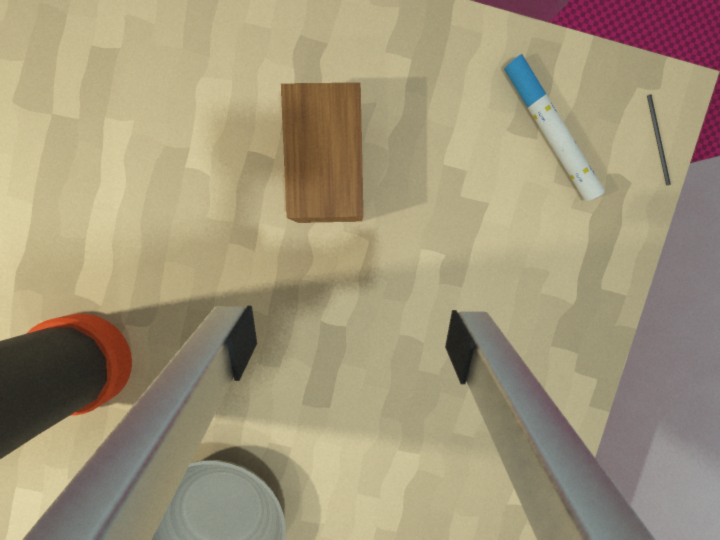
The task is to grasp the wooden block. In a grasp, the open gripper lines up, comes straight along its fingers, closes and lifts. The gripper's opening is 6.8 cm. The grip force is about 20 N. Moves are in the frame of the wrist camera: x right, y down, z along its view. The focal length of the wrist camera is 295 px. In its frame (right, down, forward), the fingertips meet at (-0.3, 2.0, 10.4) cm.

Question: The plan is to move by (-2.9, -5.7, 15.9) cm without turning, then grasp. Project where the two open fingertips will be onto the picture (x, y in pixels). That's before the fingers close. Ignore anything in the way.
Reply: (286, 227) and (362, 229)

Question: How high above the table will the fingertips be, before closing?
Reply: 1.1 cm

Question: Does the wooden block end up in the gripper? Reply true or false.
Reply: false
